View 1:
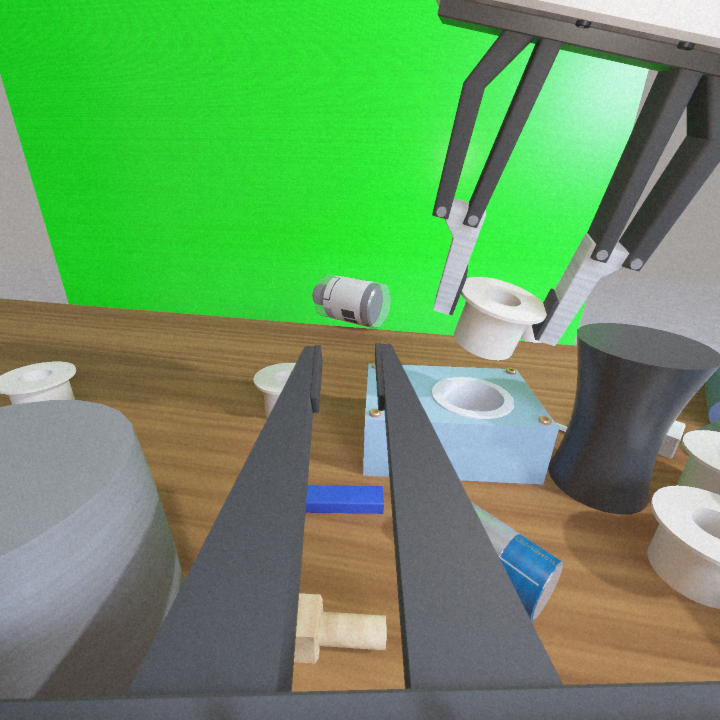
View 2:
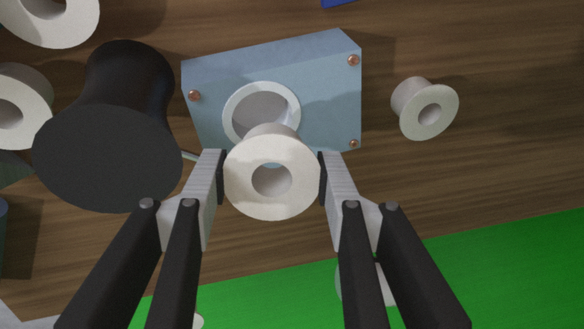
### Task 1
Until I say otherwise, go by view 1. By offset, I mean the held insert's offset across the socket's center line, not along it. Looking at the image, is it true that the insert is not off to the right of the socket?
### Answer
No
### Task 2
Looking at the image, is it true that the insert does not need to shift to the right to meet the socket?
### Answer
Yes
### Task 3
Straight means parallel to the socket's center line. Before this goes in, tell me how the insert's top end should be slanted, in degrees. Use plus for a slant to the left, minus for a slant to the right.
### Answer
+13°
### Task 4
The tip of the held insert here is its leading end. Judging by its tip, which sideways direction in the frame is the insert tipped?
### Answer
Left
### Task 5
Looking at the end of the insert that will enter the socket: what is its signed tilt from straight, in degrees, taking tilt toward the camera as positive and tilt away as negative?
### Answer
-8°
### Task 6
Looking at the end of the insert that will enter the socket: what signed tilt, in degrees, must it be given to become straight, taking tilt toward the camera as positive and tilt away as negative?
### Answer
8°
